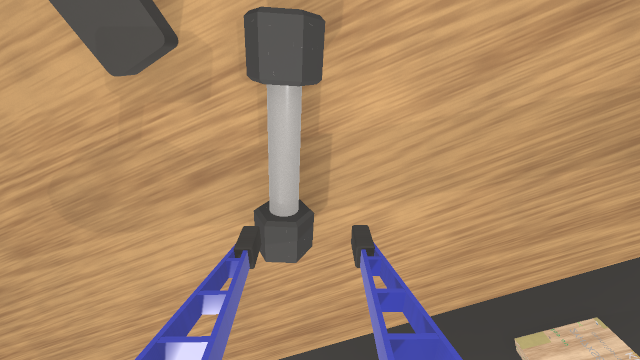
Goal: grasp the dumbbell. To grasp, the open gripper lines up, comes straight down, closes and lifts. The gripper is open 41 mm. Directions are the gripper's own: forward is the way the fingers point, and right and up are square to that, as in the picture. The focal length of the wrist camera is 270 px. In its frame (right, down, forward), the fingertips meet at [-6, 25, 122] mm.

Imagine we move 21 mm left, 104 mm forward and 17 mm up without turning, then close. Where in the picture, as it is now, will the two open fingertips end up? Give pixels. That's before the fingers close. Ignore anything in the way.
[256, 136] and [309, 136]

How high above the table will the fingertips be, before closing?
13 mm

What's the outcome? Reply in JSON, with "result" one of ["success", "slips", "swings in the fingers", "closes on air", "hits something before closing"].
{"result": "success"}
